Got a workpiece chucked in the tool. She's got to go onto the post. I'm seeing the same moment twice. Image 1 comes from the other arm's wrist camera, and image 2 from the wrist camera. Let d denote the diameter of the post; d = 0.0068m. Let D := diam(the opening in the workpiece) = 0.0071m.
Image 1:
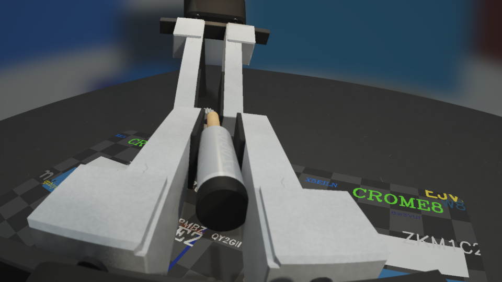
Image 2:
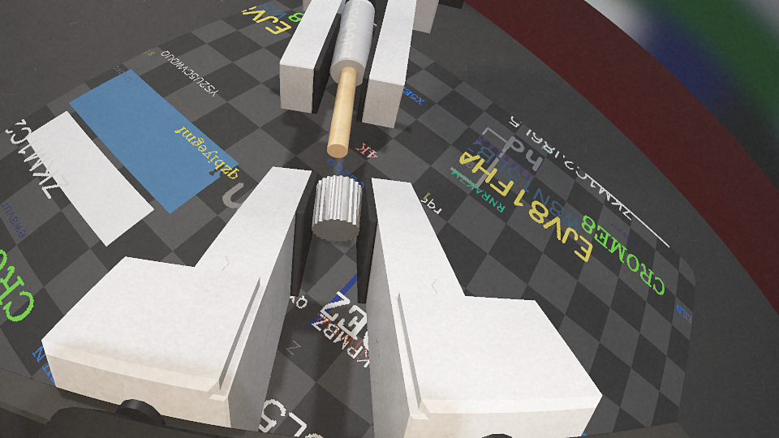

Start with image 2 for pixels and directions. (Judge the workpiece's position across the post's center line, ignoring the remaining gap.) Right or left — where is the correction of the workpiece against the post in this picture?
Left
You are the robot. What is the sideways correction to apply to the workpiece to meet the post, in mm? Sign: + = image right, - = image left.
-2.1 mm
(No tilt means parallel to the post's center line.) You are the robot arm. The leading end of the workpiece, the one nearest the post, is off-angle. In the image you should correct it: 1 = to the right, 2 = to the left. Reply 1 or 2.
1
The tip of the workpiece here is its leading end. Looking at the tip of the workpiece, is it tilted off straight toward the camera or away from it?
Toward
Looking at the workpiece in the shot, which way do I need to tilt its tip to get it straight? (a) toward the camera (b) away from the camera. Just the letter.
b
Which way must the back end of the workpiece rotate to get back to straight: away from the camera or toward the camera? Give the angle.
Toward the camera, 3°
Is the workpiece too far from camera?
Yes
